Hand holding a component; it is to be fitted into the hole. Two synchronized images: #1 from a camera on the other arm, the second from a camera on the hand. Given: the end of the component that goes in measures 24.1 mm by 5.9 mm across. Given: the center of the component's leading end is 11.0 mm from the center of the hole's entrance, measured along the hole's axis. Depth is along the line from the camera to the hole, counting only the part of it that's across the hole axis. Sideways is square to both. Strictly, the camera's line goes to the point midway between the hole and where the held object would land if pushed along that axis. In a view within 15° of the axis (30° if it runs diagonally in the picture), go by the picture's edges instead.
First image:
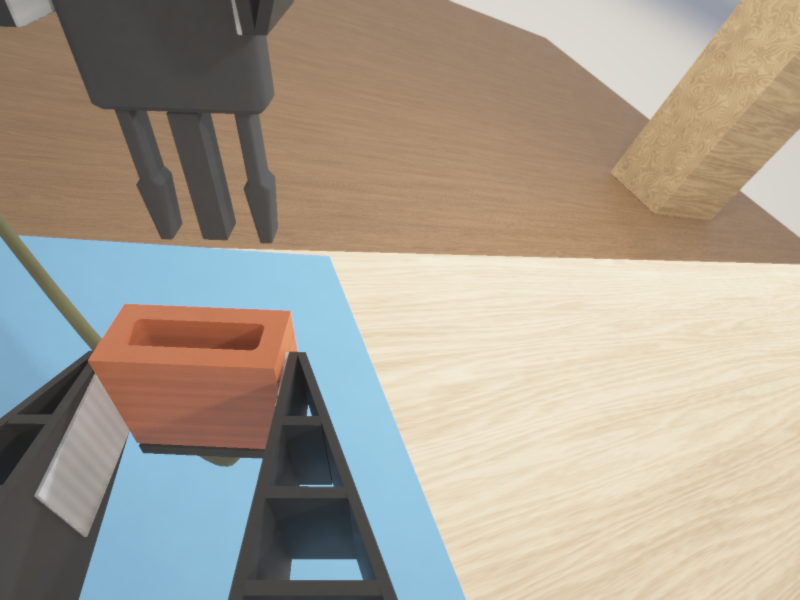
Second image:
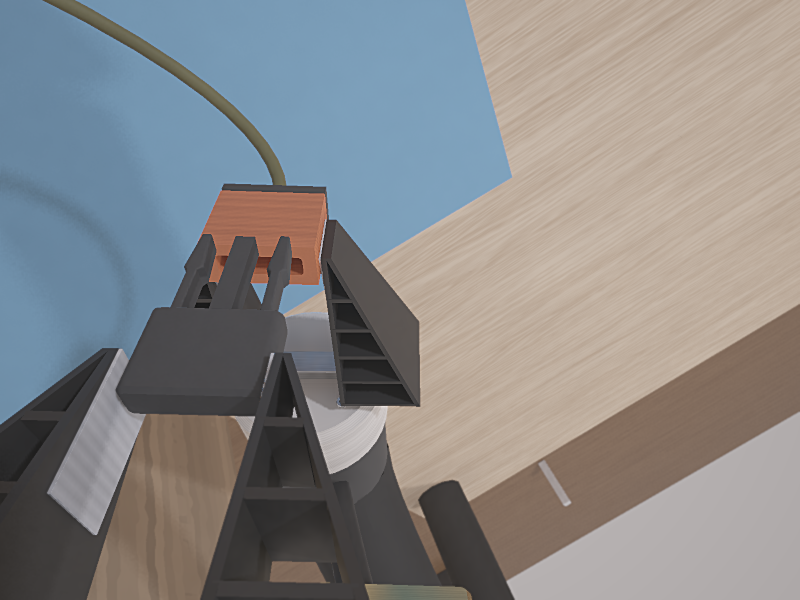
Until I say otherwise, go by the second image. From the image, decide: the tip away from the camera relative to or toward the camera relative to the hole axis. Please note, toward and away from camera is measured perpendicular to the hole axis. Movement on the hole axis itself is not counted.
toward
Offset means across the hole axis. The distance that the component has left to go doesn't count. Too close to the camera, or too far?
Too close.
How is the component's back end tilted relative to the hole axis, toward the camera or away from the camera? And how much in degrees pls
0°
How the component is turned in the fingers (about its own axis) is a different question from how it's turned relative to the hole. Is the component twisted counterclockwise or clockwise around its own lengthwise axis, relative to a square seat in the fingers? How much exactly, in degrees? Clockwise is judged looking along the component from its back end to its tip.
0°
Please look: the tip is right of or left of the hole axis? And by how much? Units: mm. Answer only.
4.7 mm left
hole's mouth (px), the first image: (194, 334)
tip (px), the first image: (220, 232)
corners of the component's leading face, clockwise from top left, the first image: (171, 222), (278, 226), (272, 243), (160, 239)
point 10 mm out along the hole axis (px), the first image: (180, 294)
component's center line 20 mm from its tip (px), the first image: (195, 135)
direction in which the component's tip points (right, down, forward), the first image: [-0.02, 0.74, 0.67]
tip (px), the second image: (247, 244)
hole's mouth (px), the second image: (260, 265)
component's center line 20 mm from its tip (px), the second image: (228, 301)
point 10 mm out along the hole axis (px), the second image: (252, 289)
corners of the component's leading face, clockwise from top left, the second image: (201, 233), (289, 236), (292, 254), (207, 251)
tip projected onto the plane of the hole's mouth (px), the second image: (256, 217)
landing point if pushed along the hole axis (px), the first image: (231, 275)
